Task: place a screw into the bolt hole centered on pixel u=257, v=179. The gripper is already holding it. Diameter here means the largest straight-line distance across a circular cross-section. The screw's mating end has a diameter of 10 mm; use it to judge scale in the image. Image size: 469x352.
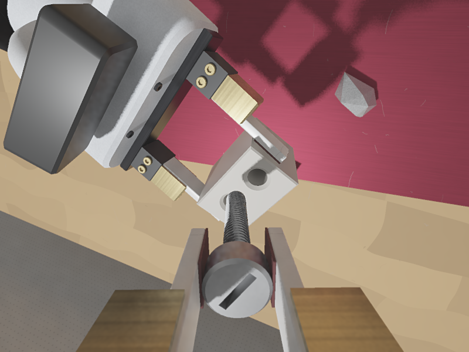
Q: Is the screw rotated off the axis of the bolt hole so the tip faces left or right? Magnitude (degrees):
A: Left, 5°
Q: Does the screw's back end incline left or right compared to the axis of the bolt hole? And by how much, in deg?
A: Right, 5°
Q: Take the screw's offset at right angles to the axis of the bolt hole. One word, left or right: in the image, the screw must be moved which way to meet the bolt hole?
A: right
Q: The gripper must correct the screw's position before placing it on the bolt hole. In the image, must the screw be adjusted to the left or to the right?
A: To the right
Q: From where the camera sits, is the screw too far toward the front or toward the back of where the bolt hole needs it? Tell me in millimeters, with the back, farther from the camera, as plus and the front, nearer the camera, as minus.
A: +5.0 mm
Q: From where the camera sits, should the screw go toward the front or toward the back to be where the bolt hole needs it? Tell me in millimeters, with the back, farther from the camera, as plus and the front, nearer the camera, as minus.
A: -5.0 mm
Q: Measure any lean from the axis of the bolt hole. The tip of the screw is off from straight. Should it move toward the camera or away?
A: toward
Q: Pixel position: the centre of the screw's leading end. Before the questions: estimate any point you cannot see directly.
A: (236, 199)
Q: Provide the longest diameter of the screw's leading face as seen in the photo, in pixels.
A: 19 px
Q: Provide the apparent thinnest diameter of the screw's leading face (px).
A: 17 px
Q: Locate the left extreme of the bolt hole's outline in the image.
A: (247, 177)
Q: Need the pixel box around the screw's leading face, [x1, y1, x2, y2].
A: [226, 190, 245, 207]
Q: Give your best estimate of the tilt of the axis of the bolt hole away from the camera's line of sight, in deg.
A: 32°
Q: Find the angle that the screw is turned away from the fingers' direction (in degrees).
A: 0°
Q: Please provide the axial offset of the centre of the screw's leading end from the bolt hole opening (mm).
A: 14.4 mm
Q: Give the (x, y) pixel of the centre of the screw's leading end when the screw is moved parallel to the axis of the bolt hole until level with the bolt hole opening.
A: (239, 184)
